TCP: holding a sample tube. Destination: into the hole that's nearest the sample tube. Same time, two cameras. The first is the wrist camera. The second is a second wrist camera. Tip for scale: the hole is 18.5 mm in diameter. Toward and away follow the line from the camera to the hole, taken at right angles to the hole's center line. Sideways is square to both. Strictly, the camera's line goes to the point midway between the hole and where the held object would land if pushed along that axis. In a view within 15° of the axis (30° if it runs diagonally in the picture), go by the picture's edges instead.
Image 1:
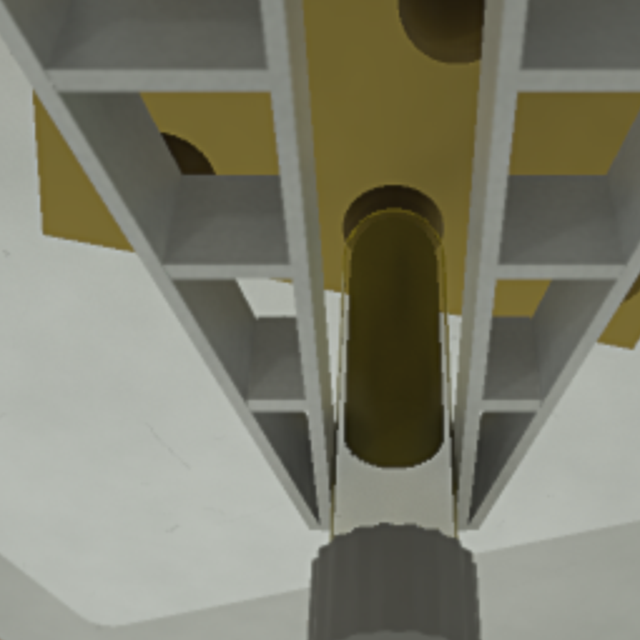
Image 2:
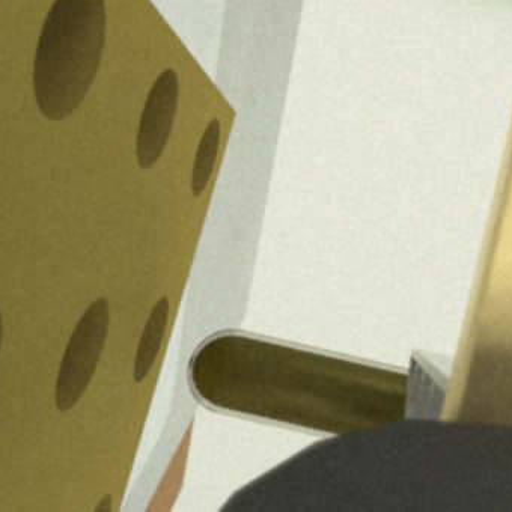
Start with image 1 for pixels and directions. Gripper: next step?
Move the sample tube 7.8 mm away from the camera. Then guide it straight in.
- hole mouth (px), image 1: [393, 229]
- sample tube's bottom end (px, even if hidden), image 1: [394, 231]
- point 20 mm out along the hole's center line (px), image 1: [393, 303]
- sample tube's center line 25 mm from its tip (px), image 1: [394, 333]
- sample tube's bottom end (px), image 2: [190, 361]
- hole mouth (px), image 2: [152, 338]
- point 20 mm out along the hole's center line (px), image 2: [242, 359]
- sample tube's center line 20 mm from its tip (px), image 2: [285, 383]
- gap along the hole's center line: 10.9 mm
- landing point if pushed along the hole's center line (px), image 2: [139, 349]
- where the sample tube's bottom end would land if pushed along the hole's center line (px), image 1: [394, 191]
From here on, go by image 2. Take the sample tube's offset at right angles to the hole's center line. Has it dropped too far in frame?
Yes
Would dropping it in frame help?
No
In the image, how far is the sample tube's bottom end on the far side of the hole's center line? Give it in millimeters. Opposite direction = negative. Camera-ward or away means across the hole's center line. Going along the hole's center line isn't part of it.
-7.3
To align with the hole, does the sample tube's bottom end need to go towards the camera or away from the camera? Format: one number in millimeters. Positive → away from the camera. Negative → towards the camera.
+7.3
